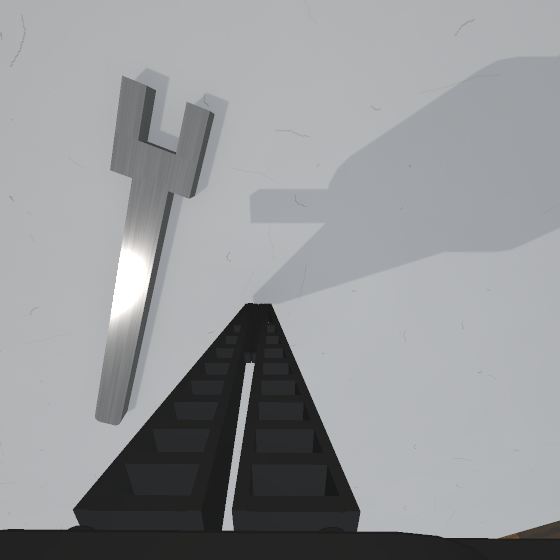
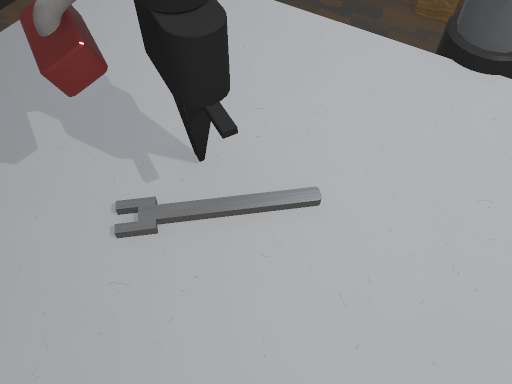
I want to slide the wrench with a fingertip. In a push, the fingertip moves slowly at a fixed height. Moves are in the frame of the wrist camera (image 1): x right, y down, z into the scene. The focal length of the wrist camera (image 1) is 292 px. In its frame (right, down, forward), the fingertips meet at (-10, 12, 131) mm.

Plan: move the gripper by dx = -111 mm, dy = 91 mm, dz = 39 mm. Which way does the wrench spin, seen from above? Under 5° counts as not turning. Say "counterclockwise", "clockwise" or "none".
none

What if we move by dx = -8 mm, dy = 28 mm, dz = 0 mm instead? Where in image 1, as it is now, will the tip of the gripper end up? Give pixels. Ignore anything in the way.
(241, 371)

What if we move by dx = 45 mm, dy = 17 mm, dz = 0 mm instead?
(358, 345)
